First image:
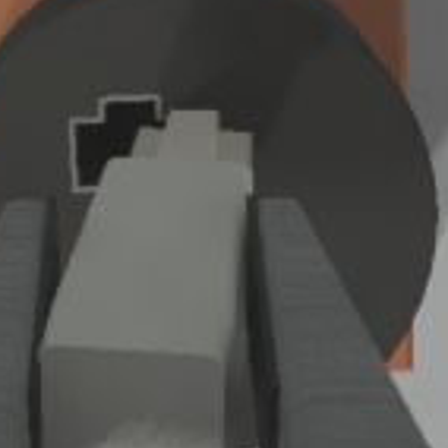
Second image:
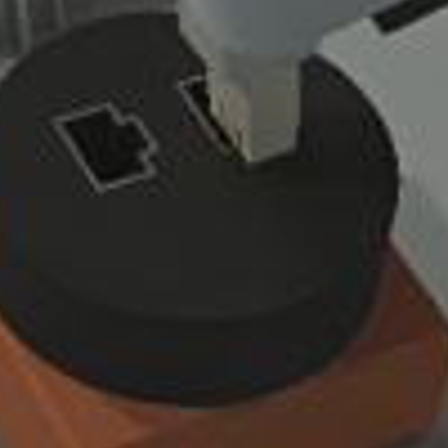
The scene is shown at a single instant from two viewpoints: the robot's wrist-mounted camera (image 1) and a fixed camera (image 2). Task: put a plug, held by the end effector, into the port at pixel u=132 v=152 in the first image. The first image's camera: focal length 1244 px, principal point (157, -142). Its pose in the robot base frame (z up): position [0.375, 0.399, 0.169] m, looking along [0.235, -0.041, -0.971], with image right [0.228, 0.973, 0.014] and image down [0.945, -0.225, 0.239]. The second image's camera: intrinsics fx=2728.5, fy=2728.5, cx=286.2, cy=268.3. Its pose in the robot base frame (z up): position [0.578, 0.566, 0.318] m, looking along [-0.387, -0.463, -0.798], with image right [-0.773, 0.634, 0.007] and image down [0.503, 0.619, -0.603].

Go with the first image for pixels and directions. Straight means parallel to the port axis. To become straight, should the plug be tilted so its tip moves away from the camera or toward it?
It should be tilted so its tip moves away from the camera.

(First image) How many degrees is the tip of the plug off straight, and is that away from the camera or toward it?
5°, toward the camera

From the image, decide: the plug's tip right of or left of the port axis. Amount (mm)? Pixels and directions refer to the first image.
7 mm right

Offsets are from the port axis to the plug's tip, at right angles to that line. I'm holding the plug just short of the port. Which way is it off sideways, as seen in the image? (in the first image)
Right.

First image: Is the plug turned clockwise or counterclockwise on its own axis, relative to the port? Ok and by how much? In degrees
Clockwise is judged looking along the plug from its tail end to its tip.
2° clockwise

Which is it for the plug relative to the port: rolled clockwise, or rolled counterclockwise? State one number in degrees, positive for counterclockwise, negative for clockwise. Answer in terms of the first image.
-2

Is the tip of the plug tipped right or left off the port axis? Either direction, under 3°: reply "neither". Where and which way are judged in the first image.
Right

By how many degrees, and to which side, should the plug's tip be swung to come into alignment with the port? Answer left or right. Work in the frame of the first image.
8 degrees, left

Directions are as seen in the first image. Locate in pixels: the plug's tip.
(195, 158)

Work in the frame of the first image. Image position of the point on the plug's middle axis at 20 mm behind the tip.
(173, 253)

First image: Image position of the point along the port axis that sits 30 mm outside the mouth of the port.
(127, 274)

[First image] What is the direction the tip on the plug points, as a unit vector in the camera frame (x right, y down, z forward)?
[0.13, -0.19, 0.97]

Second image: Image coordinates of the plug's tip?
(253, 130)

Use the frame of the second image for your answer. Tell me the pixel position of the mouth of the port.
(226, 109)

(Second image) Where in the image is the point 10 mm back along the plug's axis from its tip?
(251, 71)

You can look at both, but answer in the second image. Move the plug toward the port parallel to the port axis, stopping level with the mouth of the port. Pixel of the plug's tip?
(250, 144)

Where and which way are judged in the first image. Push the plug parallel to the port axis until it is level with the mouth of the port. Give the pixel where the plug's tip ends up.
(194, 150)
